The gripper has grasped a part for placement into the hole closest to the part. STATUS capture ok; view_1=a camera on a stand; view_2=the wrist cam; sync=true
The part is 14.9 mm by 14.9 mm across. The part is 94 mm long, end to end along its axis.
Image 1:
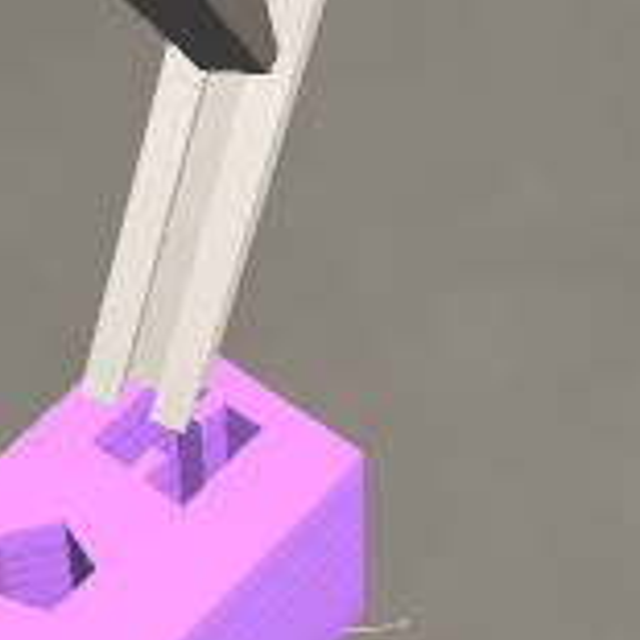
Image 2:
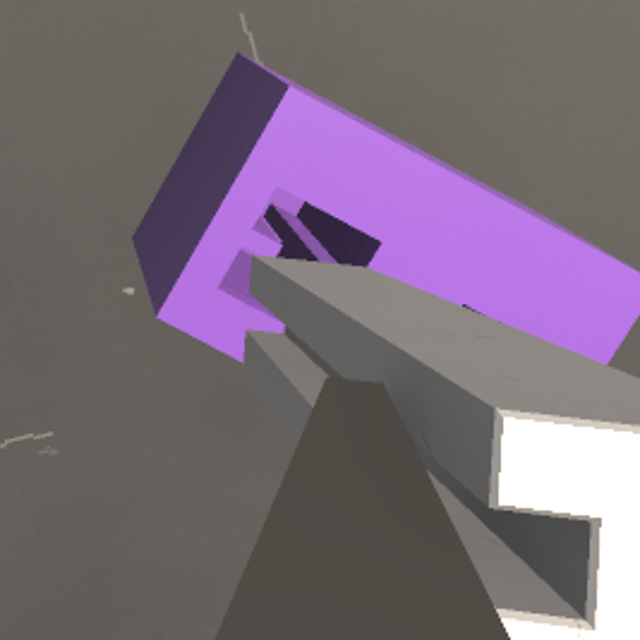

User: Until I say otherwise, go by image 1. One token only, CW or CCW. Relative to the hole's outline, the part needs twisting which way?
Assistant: CW
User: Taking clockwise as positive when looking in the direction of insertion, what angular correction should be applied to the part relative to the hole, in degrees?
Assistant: 23°
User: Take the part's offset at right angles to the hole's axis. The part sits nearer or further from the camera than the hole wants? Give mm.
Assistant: Further, 2.8 mm.
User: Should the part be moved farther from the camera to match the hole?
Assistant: No
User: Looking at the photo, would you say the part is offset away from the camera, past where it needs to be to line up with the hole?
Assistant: Yes
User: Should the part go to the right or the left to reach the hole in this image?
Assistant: The right
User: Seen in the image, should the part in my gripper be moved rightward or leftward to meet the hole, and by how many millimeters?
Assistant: Rightward, 3.0 mm
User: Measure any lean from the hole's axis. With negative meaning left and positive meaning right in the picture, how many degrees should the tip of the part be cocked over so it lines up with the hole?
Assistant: 13°
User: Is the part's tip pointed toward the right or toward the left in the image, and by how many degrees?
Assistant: Toward the left, 13°
